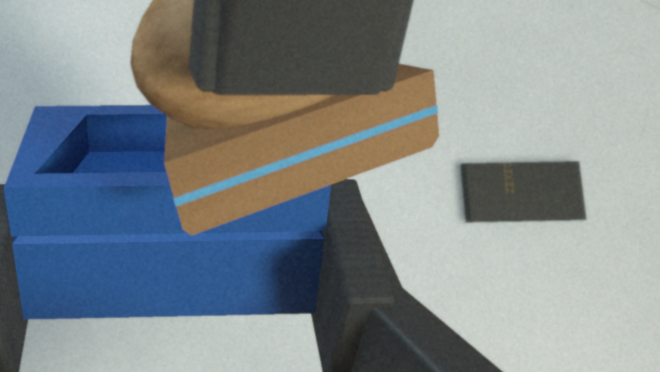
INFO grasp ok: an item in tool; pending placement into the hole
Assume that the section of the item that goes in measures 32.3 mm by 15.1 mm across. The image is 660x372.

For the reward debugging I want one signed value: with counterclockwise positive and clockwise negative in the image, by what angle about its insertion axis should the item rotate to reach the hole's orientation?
-15.2°
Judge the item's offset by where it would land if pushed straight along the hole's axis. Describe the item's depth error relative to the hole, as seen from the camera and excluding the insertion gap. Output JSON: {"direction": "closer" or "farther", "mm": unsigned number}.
{"direction": "closer", "mm": 13.9}
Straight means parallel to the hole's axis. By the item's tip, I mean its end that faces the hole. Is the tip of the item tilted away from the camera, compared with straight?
No
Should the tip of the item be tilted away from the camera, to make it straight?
Yes
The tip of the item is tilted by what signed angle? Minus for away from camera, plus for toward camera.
+2.7°
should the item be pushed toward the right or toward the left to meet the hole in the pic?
toward the left
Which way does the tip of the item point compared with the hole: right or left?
Right
